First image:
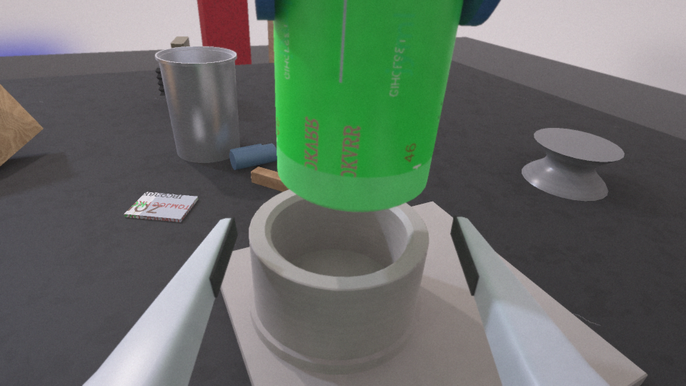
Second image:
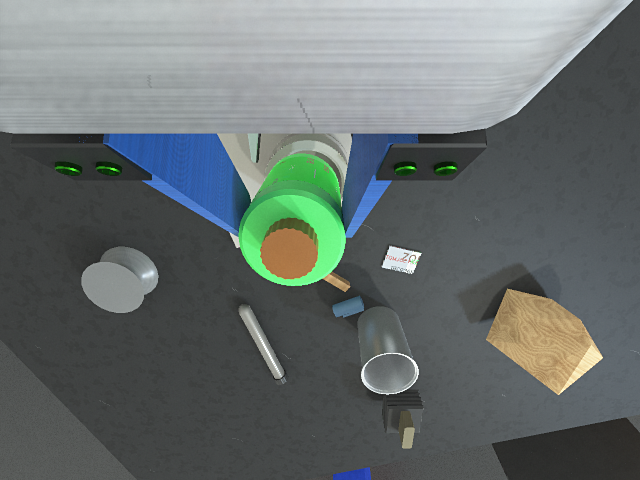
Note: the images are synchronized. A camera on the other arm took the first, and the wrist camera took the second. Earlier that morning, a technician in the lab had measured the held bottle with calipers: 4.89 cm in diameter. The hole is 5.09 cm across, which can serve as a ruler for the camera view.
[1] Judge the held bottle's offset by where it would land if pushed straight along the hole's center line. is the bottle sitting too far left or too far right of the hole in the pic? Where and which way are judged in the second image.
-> too far left

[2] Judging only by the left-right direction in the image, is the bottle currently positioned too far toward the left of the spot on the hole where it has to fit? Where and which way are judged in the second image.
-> Yes

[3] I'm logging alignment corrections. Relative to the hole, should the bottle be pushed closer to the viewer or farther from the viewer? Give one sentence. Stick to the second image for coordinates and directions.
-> It should be pushed farther from the viewer.

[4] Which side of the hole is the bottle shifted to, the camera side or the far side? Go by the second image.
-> The camera side, 4.0 mm.
